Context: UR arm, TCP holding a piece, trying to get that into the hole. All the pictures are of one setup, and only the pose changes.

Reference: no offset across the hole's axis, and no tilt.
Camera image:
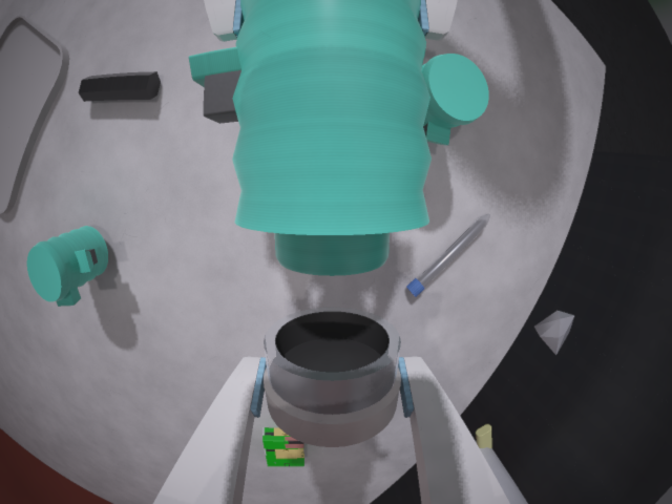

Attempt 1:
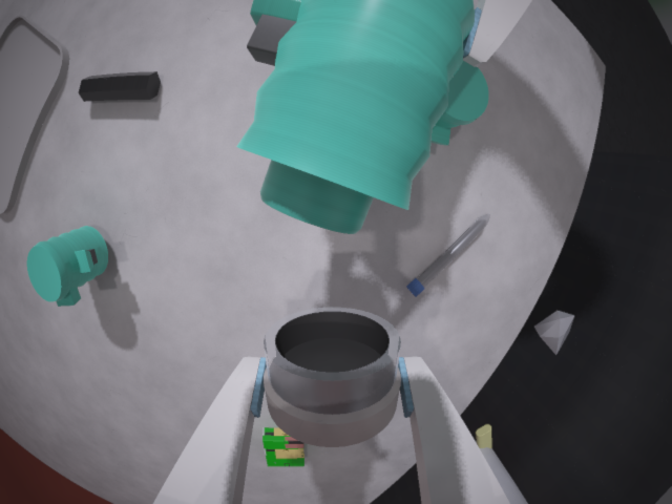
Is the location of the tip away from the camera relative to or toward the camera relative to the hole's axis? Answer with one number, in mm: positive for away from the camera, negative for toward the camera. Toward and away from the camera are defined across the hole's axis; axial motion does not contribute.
5
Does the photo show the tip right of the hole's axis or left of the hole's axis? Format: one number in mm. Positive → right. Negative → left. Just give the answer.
-5
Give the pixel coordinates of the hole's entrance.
[332, 336]
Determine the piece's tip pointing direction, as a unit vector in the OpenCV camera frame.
[-0.35, 0.90, 0.24]

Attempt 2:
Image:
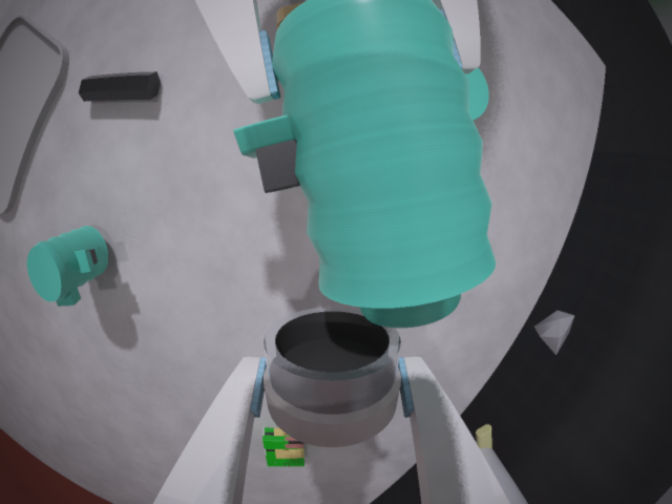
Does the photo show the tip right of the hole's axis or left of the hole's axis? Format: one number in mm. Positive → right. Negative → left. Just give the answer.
20
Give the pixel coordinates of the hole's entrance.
[332, 336]
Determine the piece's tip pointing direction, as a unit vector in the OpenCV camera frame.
[0.20, 0.96, 0.21]

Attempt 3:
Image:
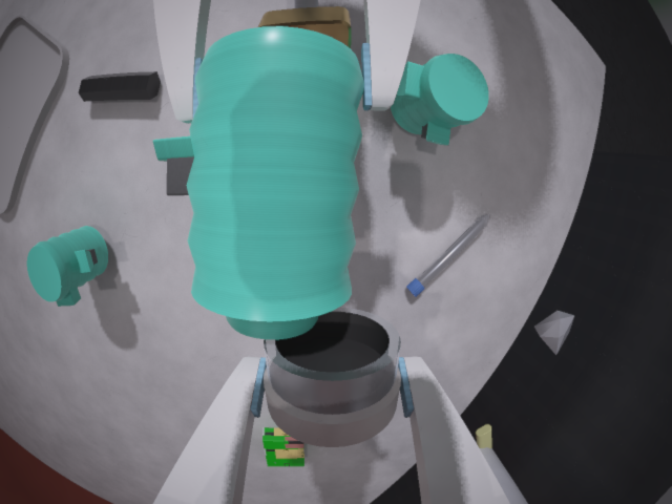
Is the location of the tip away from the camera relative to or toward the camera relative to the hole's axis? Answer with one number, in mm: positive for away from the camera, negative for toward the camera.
8
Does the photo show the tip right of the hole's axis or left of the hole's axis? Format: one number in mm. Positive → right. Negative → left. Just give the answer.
-16
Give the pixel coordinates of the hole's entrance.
[332, 336]
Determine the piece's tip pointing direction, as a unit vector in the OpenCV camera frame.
[-0.05, 0.98, 0.21]

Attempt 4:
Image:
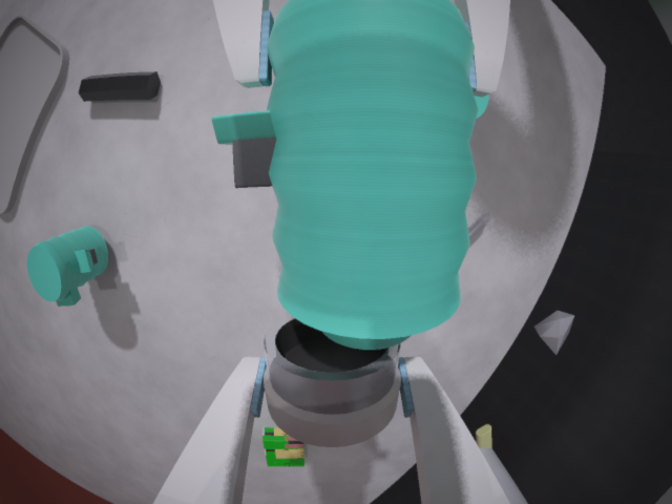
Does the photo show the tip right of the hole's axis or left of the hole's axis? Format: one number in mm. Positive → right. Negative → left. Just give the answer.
9
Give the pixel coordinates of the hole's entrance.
[332, 336]
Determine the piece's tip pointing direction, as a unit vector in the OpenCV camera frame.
[0.01, 0.95, 0.31]

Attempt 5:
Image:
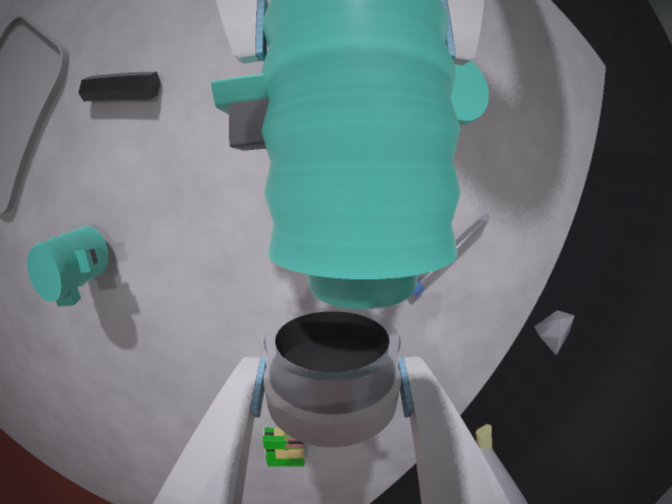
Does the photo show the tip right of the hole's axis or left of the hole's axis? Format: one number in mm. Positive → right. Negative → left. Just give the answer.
7
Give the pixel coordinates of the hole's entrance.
[332, 336]
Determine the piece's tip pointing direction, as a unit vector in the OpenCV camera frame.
[0.03, 0.97, 0.24]
